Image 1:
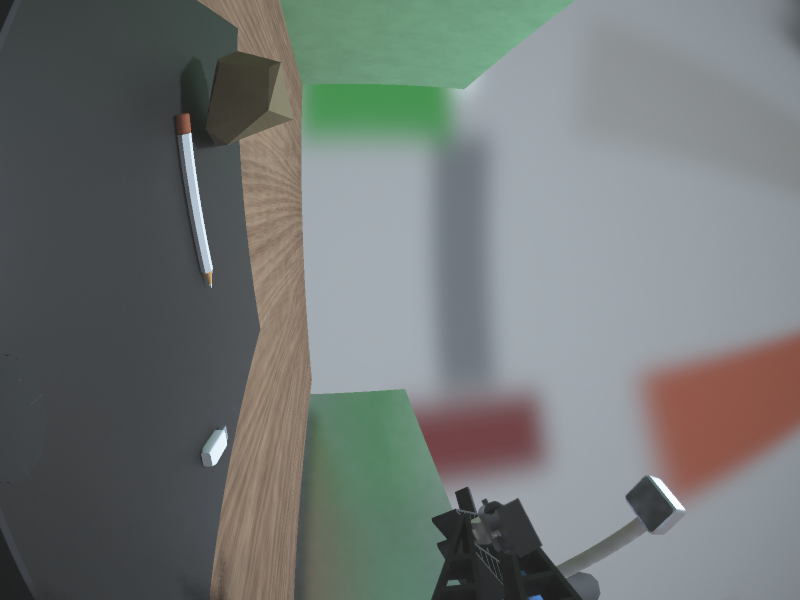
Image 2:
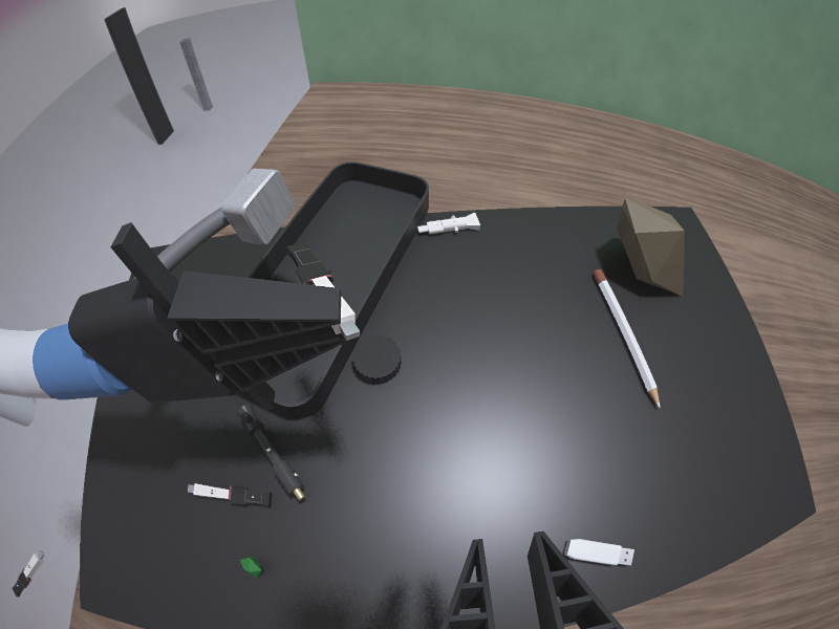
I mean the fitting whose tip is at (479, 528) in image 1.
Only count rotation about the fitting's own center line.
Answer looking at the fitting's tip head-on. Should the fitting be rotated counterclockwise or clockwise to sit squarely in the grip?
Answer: Counterclockwise
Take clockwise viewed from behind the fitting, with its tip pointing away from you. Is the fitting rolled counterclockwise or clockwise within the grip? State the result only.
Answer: Counterclockwise
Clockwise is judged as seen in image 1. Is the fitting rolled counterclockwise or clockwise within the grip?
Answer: Counterclockwise
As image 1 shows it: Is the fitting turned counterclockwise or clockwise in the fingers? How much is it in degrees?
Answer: 20° counterclockwise
